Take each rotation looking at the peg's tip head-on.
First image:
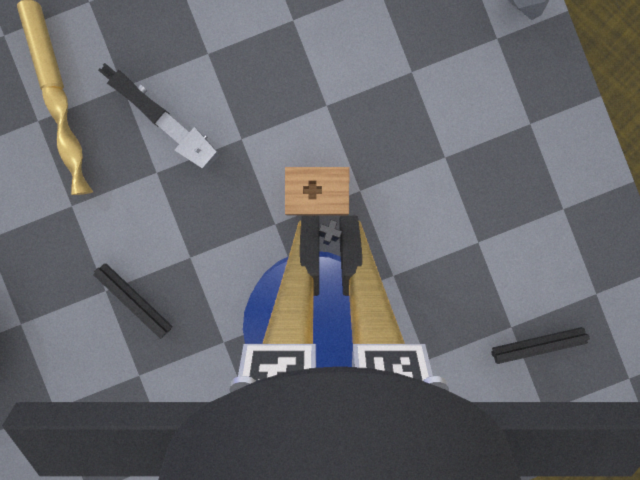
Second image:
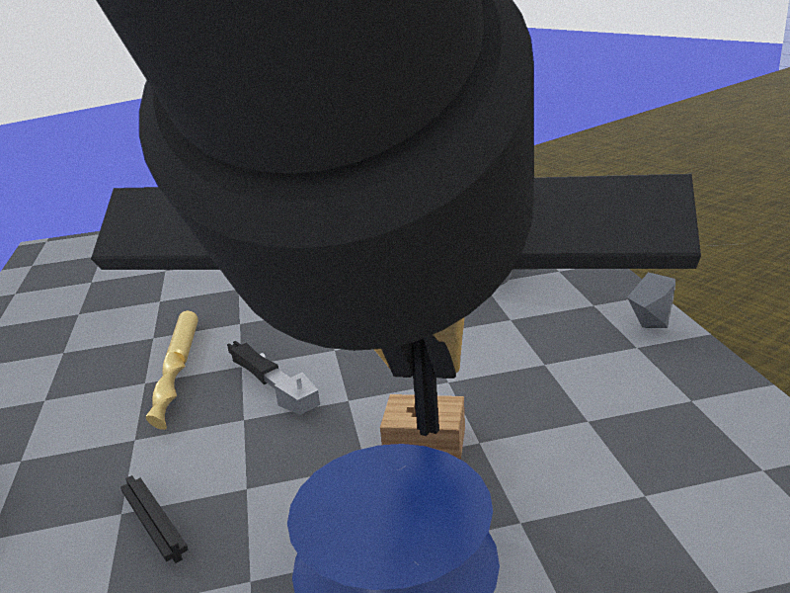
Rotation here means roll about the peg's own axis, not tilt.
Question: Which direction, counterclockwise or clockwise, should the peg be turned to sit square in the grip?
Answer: clockwise

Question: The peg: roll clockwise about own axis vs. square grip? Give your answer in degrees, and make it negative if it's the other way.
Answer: -19
